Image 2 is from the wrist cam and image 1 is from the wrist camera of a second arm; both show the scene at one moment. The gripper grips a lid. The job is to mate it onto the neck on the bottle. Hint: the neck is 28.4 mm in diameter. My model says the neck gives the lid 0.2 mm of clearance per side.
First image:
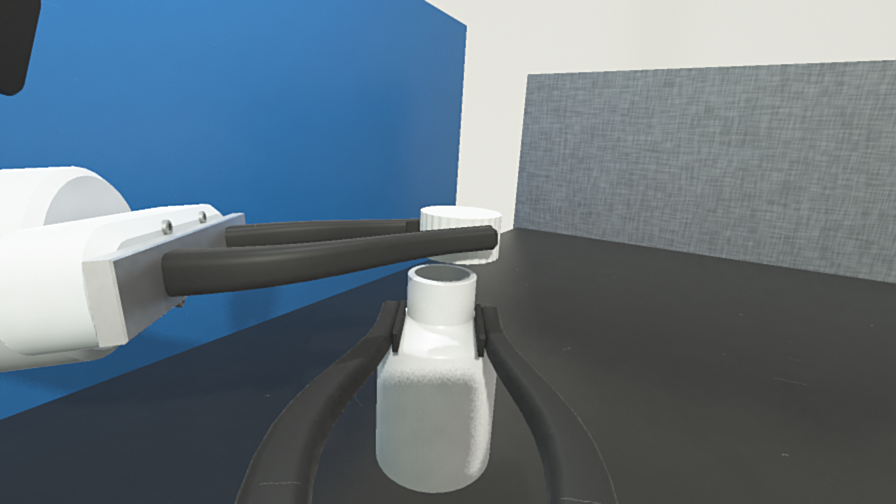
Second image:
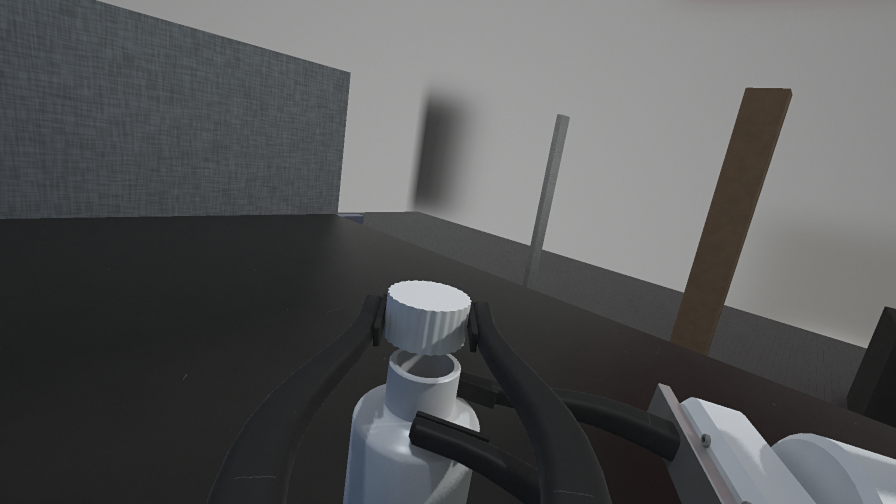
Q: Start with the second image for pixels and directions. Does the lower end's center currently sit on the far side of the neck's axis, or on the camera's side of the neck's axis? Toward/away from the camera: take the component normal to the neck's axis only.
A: Far side
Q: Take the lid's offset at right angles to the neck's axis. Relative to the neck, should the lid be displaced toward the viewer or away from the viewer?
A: Toward the viewer
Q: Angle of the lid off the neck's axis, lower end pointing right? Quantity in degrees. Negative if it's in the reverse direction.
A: 0
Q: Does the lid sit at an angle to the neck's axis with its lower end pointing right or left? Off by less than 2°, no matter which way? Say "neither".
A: neither
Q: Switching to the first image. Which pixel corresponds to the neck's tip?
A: (442, 273)
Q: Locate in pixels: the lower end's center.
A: (458, 253)
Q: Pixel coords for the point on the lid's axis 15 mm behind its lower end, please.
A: (460, 217)
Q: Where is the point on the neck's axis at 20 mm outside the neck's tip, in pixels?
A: (445, 225)
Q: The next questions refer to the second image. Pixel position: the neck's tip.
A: (425, 361)
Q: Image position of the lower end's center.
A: (423, 335)
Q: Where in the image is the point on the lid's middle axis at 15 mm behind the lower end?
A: (429, 300)
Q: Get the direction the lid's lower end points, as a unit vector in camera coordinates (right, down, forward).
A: [-0.15, 0.96, 0.23]
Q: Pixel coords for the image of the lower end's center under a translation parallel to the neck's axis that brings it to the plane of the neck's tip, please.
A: (421, 352)
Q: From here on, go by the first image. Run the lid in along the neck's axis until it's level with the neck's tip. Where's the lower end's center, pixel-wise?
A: (457, 271)
